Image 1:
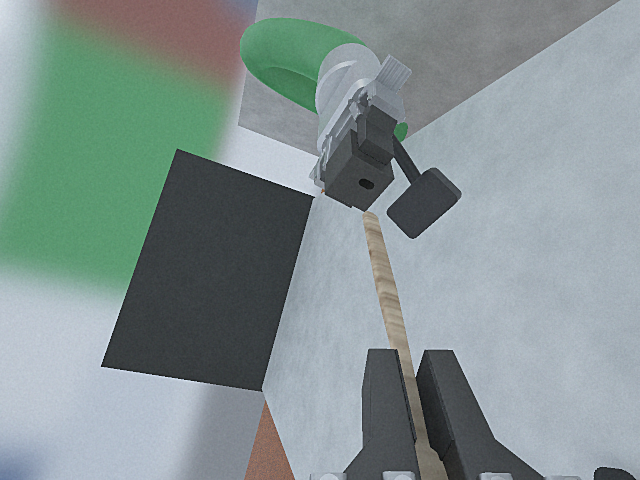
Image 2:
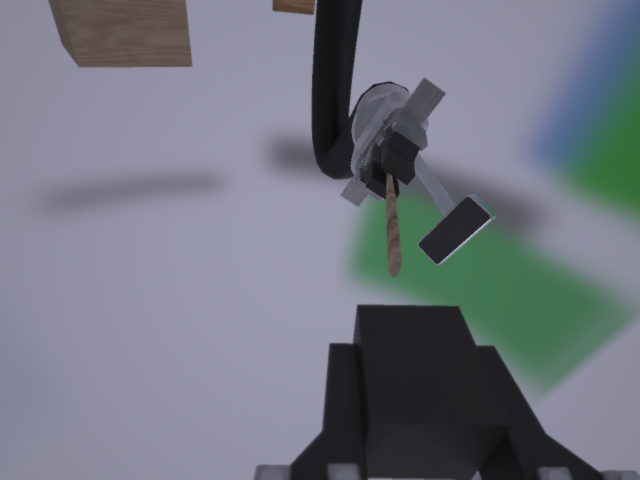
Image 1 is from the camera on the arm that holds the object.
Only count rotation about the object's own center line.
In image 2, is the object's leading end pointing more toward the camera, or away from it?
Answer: toward
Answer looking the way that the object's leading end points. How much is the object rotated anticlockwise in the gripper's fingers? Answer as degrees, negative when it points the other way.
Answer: -21
